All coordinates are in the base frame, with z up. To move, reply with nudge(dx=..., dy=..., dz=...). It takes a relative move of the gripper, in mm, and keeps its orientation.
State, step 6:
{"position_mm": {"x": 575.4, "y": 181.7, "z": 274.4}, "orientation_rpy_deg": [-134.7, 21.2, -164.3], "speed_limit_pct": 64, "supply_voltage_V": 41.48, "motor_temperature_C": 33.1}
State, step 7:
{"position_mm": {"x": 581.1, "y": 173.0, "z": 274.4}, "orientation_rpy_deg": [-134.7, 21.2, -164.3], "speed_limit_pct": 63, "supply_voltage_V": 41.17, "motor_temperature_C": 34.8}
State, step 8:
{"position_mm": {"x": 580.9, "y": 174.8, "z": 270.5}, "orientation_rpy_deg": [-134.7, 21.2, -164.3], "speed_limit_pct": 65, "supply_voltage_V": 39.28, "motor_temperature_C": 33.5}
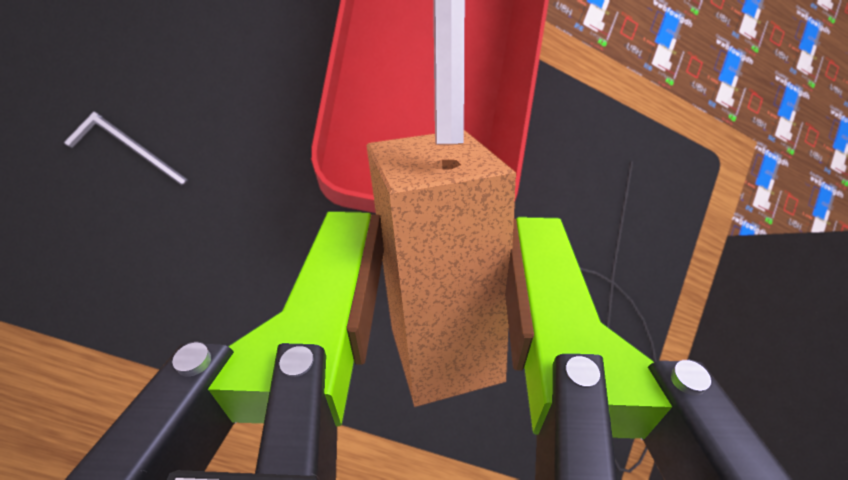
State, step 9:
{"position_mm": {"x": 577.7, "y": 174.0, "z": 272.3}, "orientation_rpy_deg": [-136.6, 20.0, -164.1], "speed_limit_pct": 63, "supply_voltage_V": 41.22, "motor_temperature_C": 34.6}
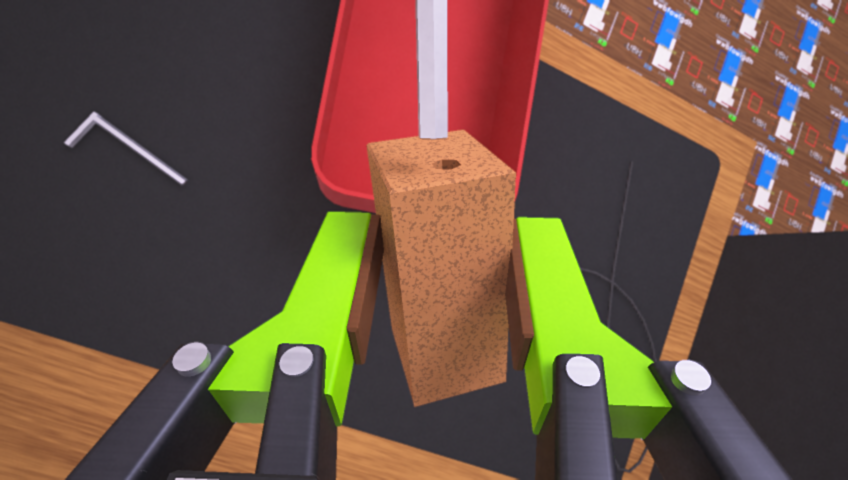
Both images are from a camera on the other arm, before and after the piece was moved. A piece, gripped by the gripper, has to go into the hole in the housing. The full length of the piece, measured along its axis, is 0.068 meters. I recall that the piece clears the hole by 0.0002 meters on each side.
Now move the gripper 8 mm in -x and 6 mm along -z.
nudge(dx=-8.0, dy=0.0, dz=-6.0)

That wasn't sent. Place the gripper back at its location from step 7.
nudge(dx=3.4, dy=-1.0, dz=2.1)
